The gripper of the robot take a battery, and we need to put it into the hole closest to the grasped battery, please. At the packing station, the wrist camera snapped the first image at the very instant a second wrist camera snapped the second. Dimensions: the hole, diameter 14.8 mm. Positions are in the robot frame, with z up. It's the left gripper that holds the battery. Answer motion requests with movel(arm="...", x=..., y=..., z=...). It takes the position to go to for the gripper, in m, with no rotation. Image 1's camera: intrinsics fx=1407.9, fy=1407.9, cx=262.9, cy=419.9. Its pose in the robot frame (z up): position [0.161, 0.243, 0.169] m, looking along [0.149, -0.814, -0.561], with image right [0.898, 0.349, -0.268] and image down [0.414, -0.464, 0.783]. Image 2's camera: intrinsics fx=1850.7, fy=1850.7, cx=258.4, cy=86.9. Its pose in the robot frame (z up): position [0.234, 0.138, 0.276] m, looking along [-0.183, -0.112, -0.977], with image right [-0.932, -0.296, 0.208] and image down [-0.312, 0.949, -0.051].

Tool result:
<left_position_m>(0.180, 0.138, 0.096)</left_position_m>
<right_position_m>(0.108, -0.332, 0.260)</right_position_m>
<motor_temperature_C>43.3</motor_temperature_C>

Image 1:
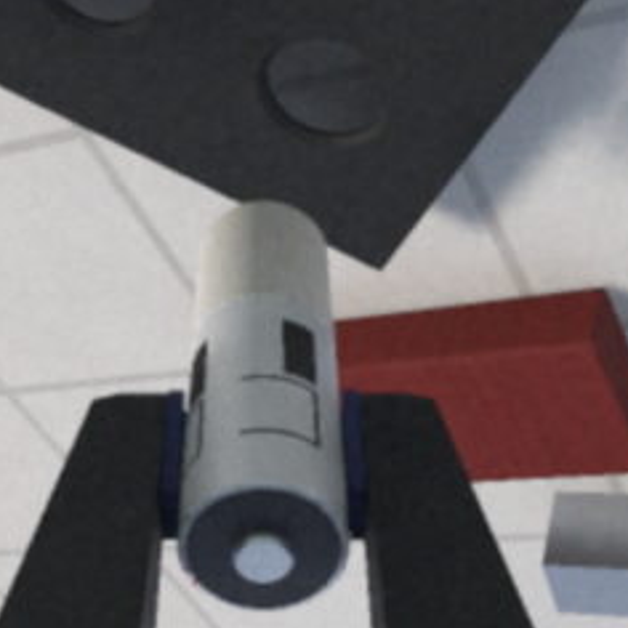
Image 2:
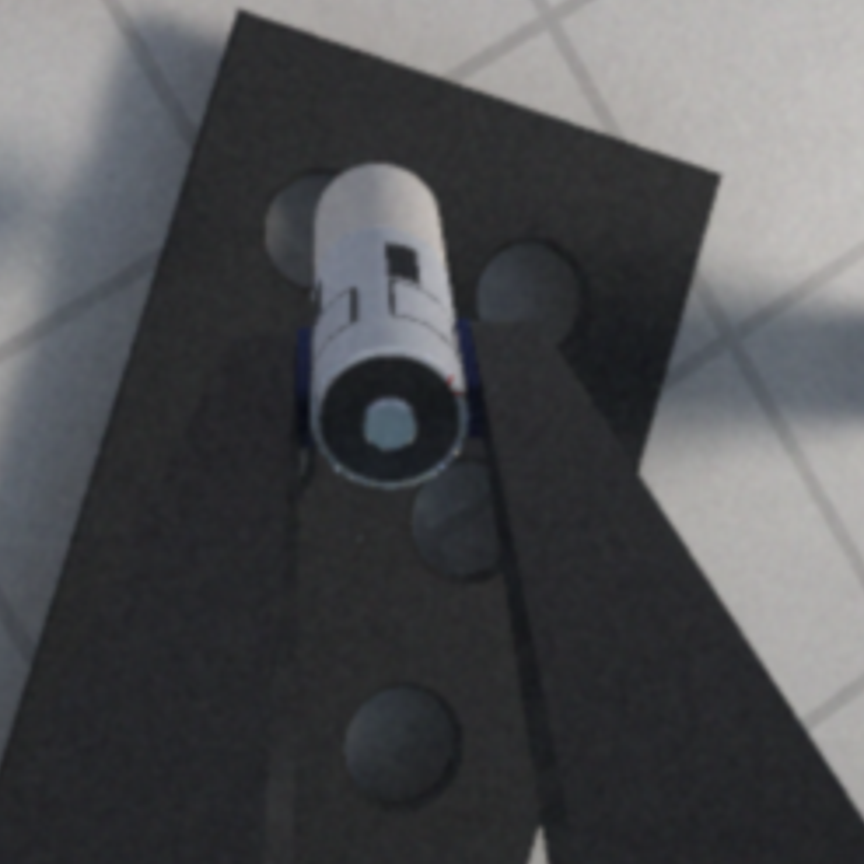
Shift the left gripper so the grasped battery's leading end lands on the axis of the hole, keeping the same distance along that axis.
movel(arm="left", x=0.180, y=0.140, z=0.096)
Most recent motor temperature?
43.3 C
